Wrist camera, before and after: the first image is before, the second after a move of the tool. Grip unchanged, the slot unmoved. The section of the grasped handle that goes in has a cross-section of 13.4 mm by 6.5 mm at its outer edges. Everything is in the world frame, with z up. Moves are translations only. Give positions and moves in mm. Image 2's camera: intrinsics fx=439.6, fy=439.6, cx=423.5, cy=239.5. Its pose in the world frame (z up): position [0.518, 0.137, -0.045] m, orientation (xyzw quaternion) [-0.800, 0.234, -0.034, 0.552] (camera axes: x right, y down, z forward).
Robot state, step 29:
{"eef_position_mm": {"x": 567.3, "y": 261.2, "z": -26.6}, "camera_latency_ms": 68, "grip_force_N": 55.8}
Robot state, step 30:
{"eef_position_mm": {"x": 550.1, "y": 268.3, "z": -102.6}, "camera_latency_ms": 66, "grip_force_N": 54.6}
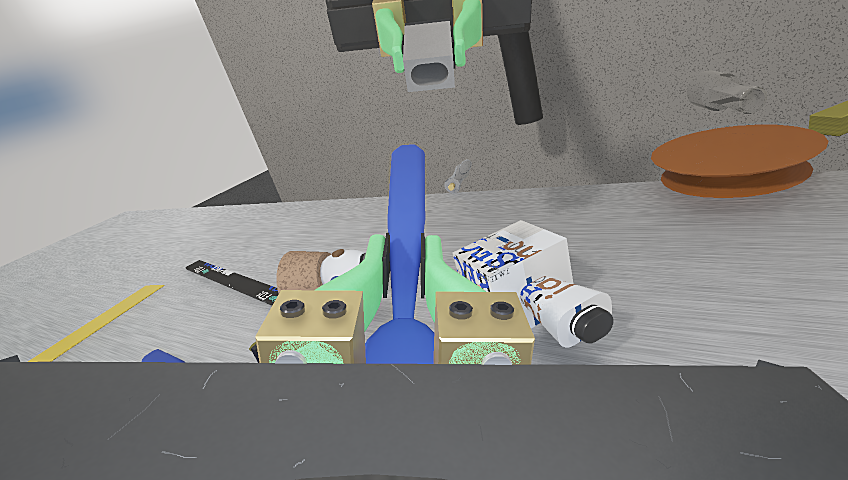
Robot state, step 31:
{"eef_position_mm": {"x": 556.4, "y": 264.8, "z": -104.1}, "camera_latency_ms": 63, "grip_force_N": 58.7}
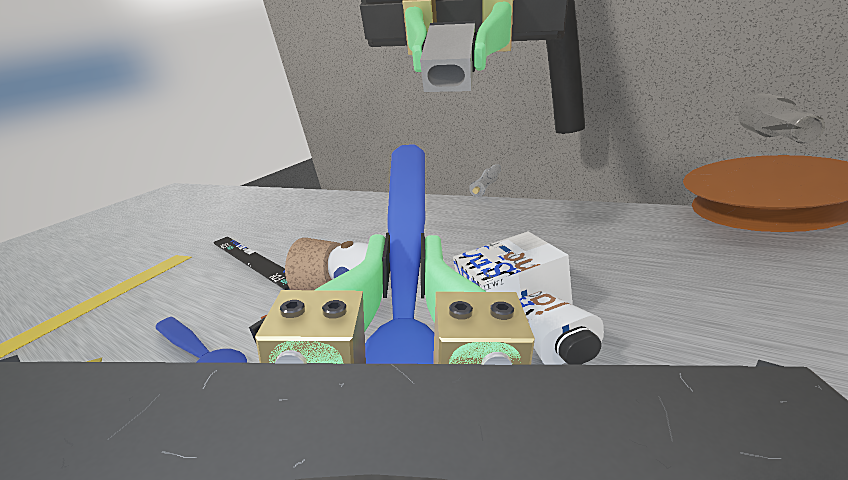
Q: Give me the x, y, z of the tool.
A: {"x": 556.4, "y": 264.8, "z": -104.1}
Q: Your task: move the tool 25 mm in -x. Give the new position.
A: {"x": 531.4, "y": 264.8, "z": -104.1}
